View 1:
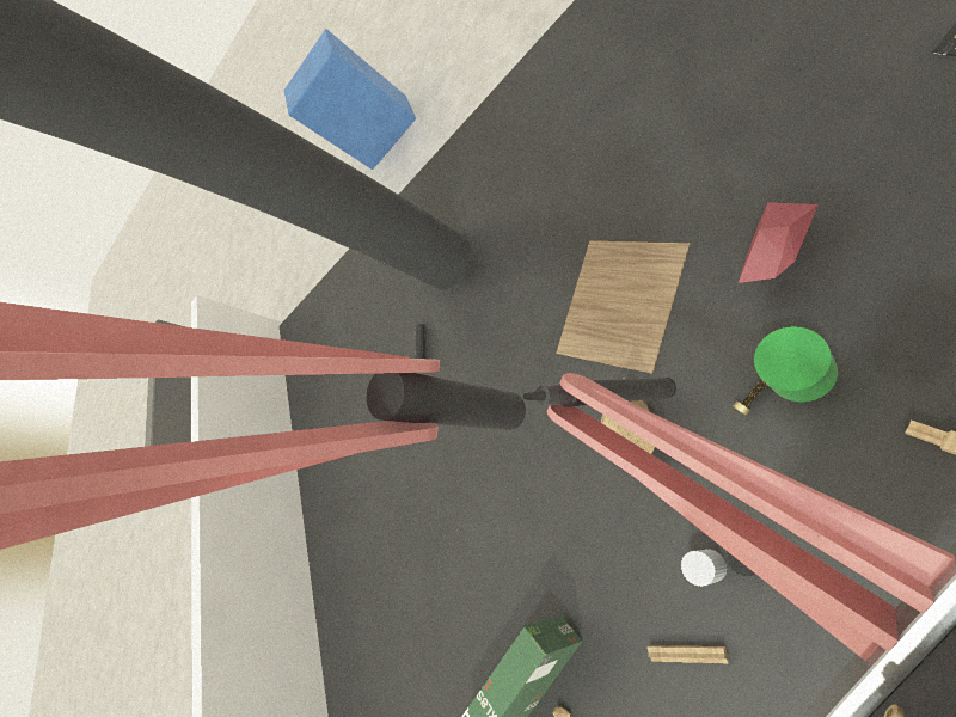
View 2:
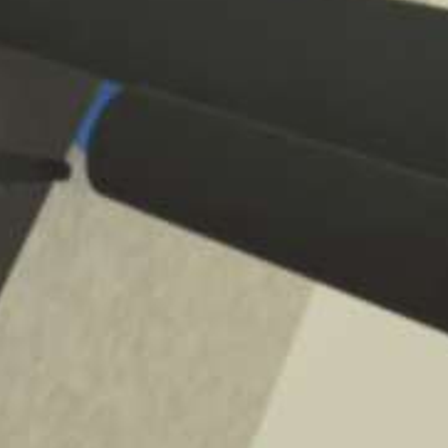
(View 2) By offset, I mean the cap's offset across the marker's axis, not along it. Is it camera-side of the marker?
Yes.
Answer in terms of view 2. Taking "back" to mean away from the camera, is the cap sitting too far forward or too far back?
too far forward
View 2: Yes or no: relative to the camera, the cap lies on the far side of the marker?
No
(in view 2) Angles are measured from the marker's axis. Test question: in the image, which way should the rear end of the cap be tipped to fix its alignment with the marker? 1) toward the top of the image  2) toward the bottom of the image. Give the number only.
1
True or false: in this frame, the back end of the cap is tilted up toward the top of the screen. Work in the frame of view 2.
False
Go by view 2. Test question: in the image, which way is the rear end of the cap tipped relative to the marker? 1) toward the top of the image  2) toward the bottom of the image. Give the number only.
2
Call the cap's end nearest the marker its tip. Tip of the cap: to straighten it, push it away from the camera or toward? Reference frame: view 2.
Toward
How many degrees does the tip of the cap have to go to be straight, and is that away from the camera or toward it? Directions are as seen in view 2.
6°, toward the camera
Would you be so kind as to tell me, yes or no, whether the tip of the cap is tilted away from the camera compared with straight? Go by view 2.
Yes
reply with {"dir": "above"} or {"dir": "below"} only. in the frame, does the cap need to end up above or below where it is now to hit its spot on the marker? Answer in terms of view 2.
{"dir": "below"}
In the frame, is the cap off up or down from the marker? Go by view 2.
up
